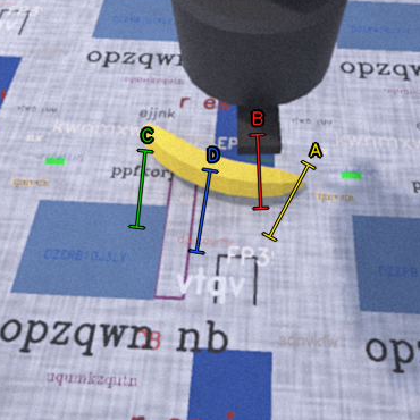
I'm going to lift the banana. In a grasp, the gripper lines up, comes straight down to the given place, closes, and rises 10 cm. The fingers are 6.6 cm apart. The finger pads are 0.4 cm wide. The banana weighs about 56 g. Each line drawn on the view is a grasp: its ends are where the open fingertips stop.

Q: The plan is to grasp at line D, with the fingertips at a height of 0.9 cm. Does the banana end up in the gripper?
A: No.
